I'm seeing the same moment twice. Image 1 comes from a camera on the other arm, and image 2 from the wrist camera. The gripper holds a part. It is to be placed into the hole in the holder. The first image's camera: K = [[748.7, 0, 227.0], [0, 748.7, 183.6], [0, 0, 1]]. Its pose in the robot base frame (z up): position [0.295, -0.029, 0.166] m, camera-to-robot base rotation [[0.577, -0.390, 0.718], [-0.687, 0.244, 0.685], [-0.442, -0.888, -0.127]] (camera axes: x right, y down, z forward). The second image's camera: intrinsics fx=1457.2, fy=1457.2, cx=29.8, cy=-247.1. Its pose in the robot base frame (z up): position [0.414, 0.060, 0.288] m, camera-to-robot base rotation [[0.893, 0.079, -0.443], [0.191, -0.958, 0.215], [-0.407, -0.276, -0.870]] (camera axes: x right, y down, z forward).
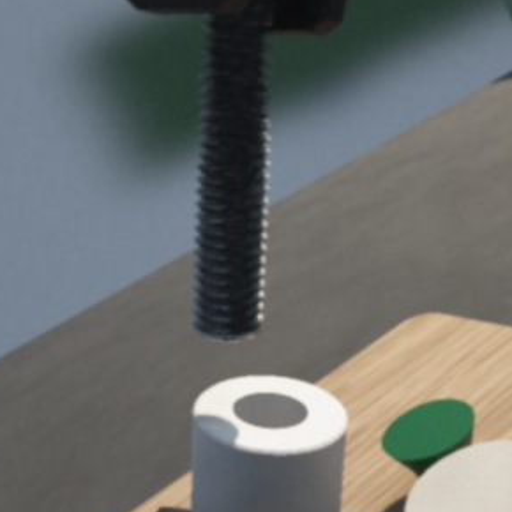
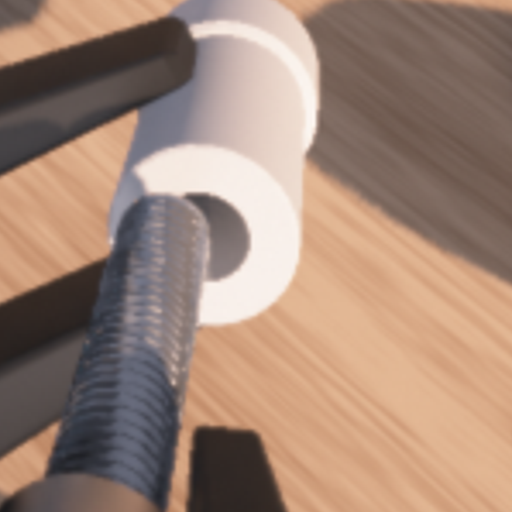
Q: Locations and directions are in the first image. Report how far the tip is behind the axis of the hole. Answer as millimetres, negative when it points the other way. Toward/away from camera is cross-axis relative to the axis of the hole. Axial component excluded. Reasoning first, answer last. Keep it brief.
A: The first image: tip at (226, 328), hole at (270, 409)
The second image: tip at (165, 234), hole at (202, 237)
Let g be the gap along the axis, d the offset away from the first image's camera, and s the offset to the right in the first image
s ≈ -6.6 mm
In the first image it looks 10.4 mm out along the axis: 0.88 g + 0.47 d + 0.02 s = 10.4
In the second image it looks 0.5 mm out along the axis: 0.47 g - 0.58 d + 0.67 s = 0.5
Solving: g = 11.5 mm, d = 0.8 mm
Answer: +0.8
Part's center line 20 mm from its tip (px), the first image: (231, 188)
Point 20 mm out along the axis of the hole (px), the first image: (277, 274)
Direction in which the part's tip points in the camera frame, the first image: [-0.04, 0.98, 0.20]
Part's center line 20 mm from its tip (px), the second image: (141, 338)
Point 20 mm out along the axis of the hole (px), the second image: (184, 333)
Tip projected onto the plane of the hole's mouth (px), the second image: (176, 185)
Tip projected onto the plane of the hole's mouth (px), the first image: (223, 404)
